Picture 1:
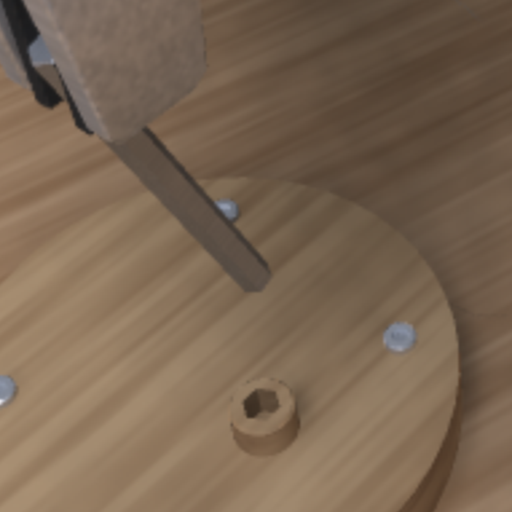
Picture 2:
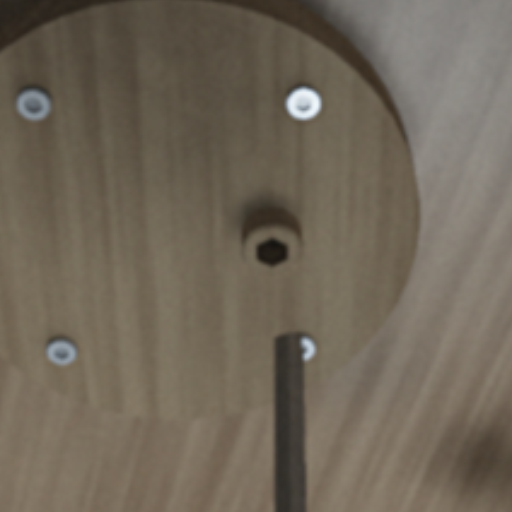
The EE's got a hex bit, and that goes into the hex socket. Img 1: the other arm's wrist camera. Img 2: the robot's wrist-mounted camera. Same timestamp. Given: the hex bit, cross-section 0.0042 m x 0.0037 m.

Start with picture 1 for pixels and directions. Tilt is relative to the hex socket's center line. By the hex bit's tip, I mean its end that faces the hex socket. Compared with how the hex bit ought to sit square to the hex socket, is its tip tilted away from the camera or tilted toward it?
Away from the camera

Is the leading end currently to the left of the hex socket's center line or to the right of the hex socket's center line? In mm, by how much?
2.8 mm right

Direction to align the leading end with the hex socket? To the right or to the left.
left

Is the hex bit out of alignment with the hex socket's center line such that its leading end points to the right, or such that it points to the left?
right

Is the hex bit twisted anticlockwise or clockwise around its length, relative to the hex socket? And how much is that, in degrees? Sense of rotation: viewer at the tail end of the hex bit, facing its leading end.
1° anticlockwise
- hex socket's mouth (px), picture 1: [261, 404]
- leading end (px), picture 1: [256, 278]
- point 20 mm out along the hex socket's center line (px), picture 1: [238, 306]
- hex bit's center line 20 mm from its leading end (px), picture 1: [186, 200]
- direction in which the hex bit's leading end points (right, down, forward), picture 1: [0.30, 0.55, 0.78]
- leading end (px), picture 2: [288, 340]
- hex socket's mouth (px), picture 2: [272, 252]
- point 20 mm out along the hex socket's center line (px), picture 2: [275, 335]
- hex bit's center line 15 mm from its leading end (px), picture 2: [290, 444]
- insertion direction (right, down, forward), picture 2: [-0.05, -0.57, 0.82]
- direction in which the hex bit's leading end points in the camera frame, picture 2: [-0.03, -0.80, 0.59]
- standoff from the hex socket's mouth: 24.2 mm
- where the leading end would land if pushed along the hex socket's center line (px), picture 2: [283, 238]
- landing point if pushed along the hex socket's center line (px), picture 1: [282, 398]

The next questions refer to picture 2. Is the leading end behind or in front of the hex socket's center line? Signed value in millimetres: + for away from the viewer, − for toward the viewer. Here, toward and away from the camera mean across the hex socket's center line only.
-2.2
